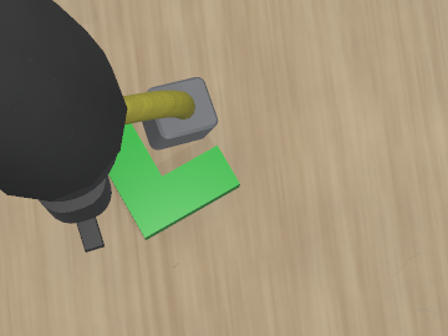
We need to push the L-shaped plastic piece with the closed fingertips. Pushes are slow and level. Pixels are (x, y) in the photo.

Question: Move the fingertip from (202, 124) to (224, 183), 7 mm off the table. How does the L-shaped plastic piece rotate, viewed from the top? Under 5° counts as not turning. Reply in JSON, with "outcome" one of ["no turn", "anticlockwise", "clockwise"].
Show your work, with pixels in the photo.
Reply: In the photo, it goes mostly down.
The center of mass is at (156, 176).
The push's line passes right of the center of mass.
Pushing down, right of the center of mass, turns it clockwise.
Answer: {"outcome": "clockwise"}
